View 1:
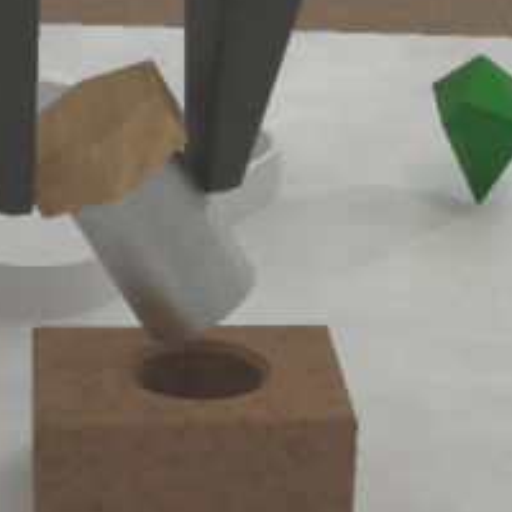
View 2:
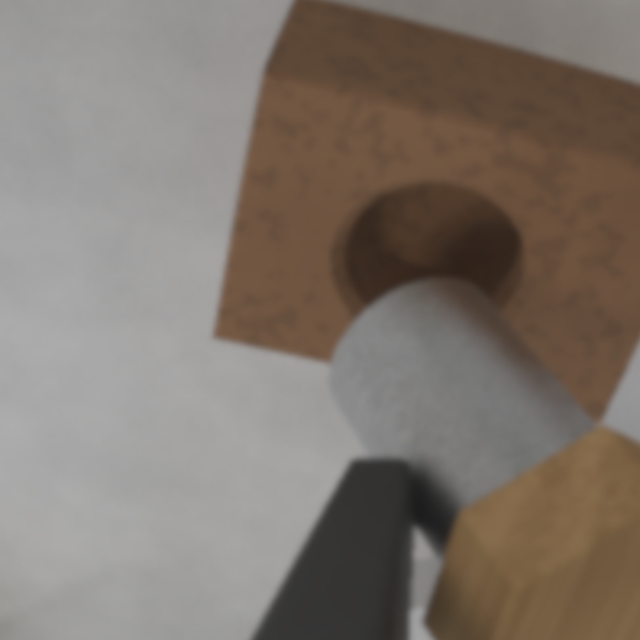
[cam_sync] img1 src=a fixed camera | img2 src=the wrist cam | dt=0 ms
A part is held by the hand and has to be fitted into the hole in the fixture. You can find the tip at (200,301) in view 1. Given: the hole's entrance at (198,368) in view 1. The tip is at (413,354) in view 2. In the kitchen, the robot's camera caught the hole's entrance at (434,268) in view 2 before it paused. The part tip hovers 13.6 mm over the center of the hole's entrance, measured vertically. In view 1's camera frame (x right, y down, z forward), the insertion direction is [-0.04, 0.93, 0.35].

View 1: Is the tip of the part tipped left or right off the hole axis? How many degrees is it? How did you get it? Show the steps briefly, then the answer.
Tip at (200,301)
50 mm back along its center line: (93,130)
If it were straight, that would be at (207,97)
The difference has a component of 112.4 px left
At about 4.45 px/mm, that's 112.4 / 4.45 = 25.3 mm
Its back end leans asin(25.3 / 50) = 30° that way, so its tip points right
So: Right, 30°

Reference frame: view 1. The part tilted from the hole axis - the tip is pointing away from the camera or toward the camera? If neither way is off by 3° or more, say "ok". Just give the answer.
Away

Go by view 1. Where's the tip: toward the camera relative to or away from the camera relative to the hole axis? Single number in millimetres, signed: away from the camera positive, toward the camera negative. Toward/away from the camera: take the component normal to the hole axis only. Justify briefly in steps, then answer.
View 1: tip at (200,301), hole at (198,368)
View 2: tip at (413,354), hole at (434,268)
Let g be the gap along the axis, d the offset away from view 1's camera, and s the offset to the right in view 1
s ≈ 0.1 mm
In view 1 it looks 15.5 mm out along the axis: 0.91 g + 0.42 d = 15.5
In view 2 it looks 13.7 mm out along the axis: 0.57 g + 0.79 d - 0.23 s = 13.7
Solving: g = 13.5 mm, d = 7.6 mm
So: 7.6

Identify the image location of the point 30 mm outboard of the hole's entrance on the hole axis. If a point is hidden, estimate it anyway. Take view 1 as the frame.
(202,248)

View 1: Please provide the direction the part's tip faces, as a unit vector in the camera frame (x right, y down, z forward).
[0.47, 0.78, 0.41]

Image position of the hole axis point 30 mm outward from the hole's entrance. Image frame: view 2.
(424,388)

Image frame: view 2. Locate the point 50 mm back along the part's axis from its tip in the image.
(587,585)

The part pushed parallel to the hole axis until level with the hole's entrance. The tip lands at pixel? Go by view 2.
(418,302)

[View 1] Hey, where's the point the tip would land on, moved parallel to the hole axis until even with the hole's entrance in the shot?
(199,355)

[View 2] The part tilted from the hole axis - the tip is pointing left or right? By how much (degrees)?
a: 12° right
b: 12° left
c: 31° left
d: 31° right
c

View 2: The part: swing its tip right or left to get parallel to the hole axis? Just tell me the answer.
Right
